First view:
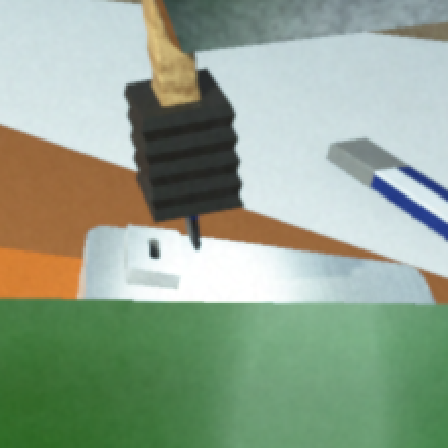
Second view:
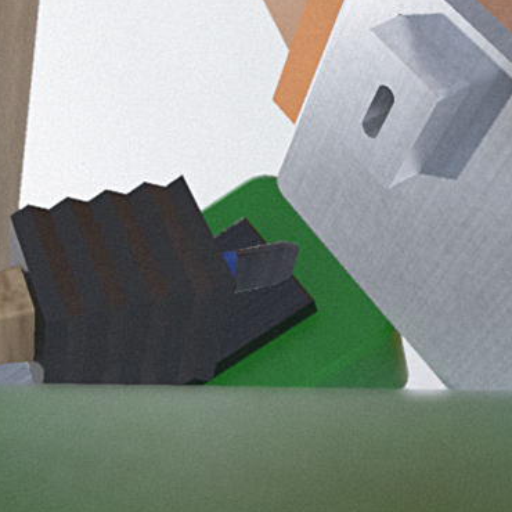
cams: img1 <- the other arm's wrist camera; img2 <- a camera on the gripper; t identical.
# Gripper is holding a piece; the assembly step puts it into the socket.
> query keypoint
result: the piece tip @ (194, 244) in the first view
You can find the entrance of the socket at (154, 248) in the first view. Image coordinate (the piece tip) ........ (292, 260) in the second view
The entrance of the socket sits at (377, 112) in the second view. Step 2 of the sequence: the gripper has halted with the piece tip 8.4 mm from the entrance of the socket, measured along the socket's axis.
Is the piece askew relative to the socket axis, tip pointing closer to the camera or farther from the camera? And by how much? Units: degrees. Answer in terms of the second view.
5° closer
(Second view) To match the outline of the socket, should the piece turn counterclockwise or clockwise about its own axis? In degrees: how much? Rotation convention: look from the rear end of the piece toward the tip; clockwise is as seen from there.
9° clockwise
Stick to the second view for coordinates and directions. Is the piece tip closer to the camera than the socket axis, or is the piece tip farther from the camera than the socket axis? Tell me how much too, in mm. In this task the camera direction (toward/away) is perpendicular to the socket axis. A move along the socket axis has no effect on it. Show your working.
The second view: tip at (292, 260), socket at (377, 112)
The first view: tip at (194, 244), socket at (154, 248)
Let g be the gap along the axis, d the offset away from the second view's camera, and s the offset downward in the second view
s ≈ 7.9 mm
In the second view it looks 11.7 mm out along the axis: 0.83 g + 0.56 d - 0.03 s = 11.7
In the first view it looks 1.7 mm out along the axis: 0.85 g - 0.5 d - 0.13 s = 1.7
Solving: g = 8.4 mm, d = 8.8 mm
Final answer: 8.8 mm farther
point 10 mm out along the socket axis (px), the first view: (164, 194)
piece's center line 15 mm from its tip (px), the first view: (183, 152)
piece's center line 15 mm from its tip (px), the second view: (128, 293)
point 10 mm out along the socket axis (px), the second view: (277, 161)
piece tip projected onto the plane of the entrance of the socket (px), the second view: (369, 220)
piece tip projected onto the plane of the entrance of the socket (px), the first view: (184, 292)
